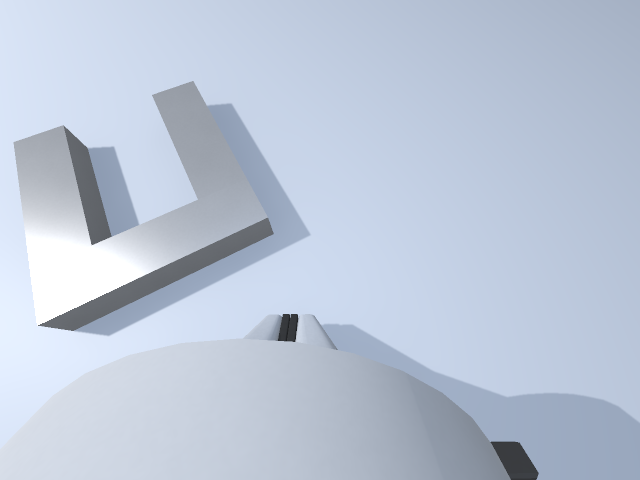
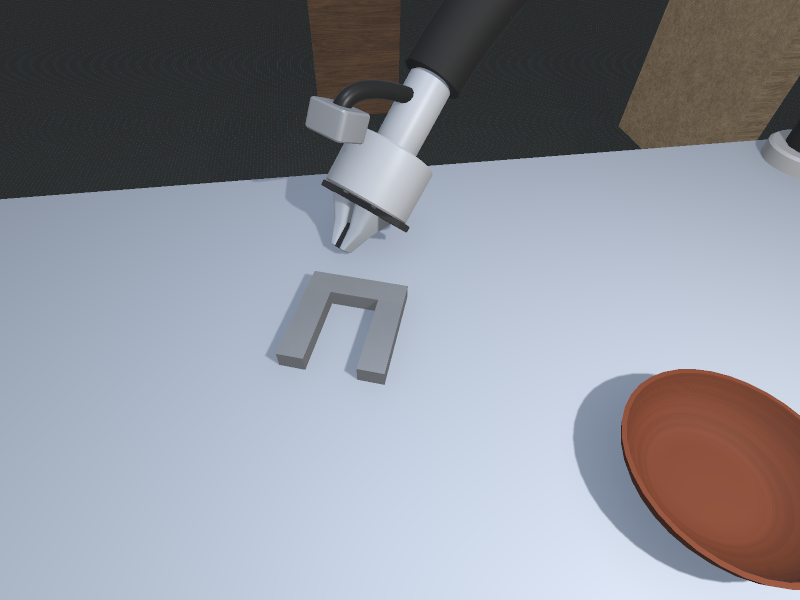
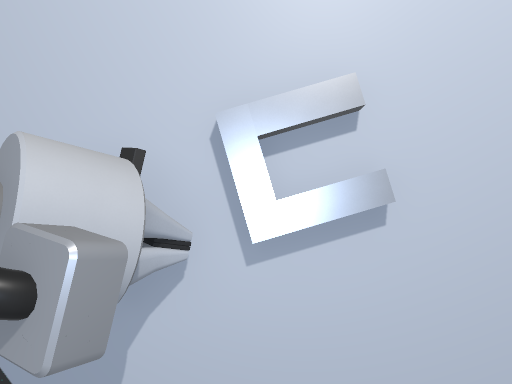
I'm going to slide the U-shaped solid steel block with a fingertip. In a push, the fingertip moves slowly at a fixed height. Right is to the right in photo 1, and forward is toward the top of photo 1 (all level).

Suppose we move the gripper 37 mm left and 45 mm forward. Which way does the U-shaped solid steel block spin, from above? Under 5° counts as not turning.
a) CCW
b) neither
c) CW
a

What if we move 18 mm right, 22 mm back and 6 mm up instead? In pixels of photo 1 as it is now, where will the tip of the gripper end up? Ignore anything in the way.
(346, 407)

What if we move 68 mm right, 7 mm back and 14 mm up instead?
(522, 349)
